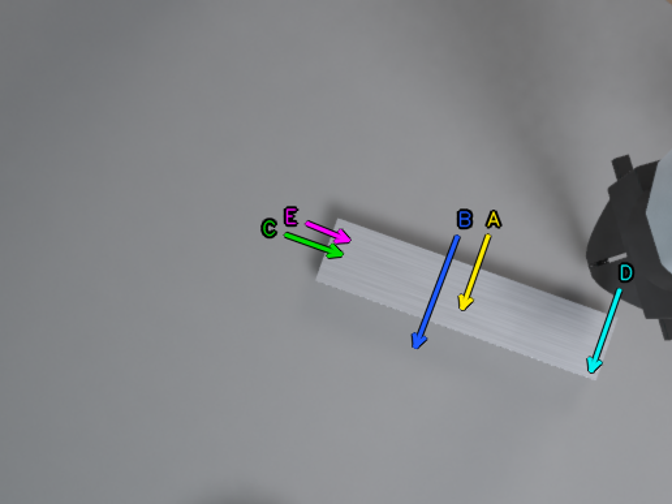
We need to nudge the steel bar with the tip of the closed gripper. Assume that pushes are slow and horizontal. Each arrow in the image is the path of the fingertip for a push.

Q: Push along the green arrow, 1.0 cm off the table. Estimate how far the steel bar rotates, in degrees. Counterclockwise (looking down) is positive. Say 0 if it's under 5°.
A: 0
